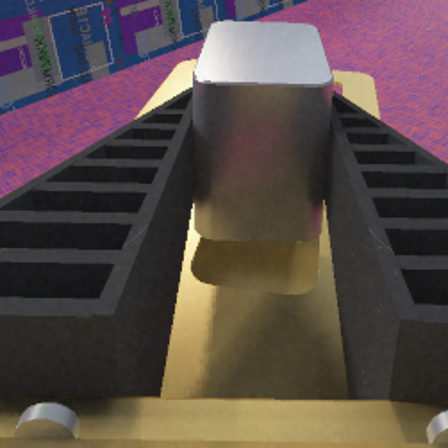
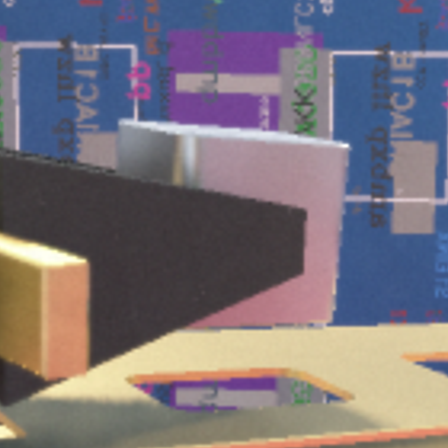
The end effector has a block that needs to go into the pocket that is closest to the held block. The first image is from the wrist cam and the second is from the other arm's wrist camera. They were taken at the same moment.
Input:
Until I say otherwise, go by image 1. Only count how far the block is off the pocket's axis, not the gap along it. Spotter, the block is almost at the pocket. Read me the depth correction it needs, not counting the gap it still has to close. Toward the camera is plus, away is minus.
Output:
-4.4 mm
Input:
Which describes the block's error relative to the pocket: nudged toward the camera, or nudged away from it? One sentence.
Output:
It's nudged toward the camera.
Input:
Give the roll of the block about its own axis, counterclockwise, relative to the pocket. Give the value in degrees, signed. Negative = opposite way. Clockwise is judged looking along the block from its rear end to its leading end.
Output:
7.6
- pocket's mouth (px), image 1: (262, 225)
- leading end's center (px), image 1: (259, 184)
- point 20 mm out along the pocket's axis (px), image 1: (264, 152)
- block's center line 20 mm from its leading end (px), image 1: (261, 103)
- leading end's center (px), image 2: (222, 312)
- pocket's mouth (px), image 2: (240, 387)
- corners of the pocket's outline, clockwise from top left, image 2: (115, 375), (293, 366), (365, 400), (177, 413)
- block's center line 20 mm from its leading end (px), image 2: (230, 203)
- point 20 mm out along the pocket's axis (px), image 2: (247, 283)
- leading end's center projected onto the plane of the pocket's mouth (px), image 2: (218, 388)
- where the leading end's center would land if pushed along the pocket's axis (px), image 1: (257, 238)
